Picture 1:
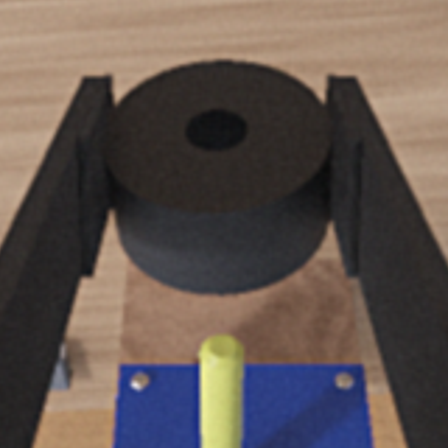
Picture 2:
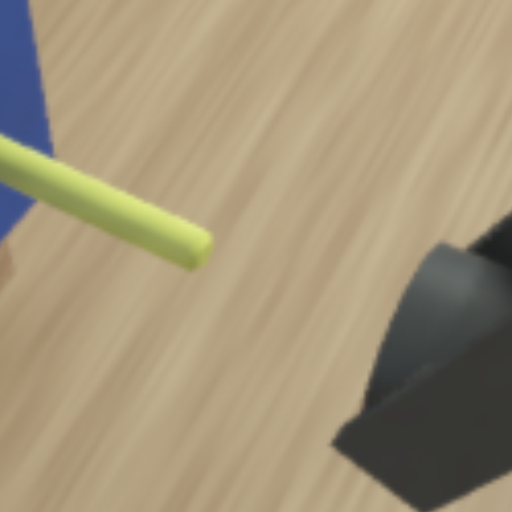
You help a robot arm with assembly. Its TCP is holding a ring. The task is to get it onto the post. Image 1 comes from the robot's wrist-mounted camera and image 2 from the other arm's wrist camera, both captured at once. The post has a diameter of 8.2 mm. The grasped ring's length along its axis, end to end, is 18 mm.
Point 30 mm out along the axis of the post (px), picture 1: (222, 239)
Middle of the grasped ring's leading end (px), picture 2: (403, 335)
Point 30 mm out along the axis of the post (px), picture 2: (350, 322)
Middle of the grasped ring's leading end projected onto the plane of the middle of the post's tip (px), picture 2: (205, 243)
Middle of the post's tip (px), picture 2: (205, 255)
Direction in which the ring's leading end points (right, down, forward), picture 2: [-0.89, -0.38, 0.26]

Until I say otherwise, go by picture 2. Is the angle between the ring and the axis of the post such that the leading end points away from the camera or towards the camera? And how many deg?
1.5° towards

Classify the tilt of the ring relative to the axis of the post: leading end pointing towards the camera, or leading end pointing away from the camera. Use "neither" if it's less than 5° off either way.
neither

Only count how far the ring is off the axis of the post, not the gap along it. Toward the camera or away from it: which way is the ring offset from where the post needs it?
Toward

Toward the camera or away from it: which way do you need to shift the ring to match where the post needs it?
Away
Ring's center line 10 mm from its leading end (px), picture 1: (219, 168)

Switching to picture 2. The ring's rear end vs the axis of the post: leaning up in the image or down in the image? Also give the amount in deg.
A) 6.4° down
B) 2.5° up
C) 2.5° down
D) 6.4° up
B
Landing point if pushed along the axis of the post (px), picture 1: (222, 362)
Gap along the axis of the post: 40 mm
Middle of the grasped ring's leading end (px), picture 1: (222, 212)
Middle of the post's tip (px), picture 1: (222, 347)
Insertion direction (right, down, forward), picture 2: [-0.86, -0.42, 0.28]

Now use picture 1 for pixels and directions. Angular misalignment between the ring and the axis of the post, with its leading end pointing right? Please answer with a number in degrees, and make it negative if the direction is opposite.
3.0
